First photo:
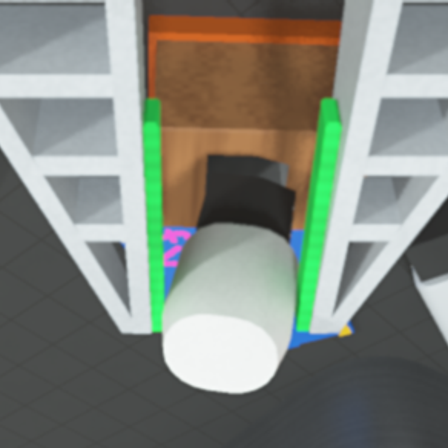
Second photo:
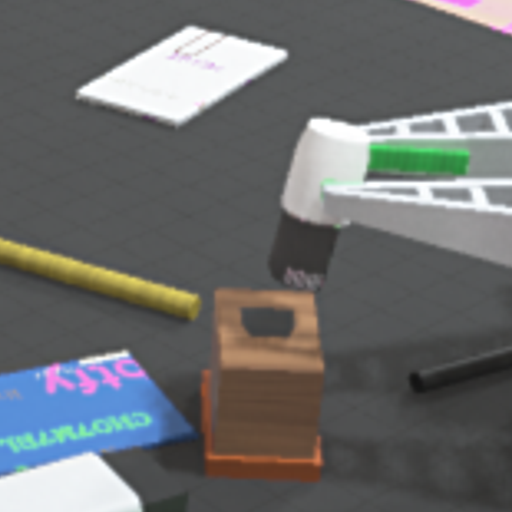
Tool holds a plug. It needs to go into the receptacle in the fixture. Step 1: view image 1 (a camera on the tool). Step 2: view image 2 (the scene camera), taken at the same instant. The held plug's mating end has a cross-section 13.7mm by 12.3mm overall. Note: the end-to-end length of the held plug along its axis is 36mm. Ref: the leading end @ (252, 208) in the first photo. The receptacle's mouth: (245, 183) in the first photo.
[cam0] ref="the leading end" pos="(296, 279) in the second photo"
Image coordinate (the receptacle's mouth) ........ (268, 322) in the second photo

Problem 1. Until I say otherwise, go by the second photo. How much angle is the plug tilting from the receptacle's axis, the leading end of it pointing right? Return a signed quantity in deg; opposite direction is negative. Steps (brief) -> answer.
Leading end at (296, 279)
30 mm back along its center line: (331, 157)
If it were straight, that would be at (307, 162)
The difference has a component of 23.9 px right
At about 4.49 px/mm, that's 23.9 / 4.49 = 5.3 mm
Its back end leans asin(5.3 / 30) = 10° that way, so its leading end points left
So: -10

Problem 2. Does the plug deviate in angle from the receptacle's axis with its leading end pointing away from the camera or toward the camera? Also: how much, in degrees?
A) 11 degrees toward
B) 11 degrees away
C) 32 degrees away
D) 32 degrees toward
A

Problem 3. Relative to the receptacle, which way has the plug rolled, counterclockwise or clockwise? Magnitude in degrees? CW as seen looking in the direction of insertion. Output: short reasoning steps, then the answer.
Across its leading end, its midline runs from (270, 274) to (321, 285)
Matched to the receptacle, that would run from (270, 273) to (321, 285)
So it's rolled about 2° counterclockwise
So: counterclockwise, 2 degrees
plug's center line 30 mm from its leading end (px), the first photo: (226, 324)
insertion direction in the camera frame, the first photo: [0.00, -0.81, 0.58]
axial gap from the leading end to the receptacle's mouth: 11.8 mm
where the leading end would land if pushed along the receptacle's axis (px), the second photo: (291, 323)
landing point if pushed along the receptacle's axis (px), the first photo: (249, 159)
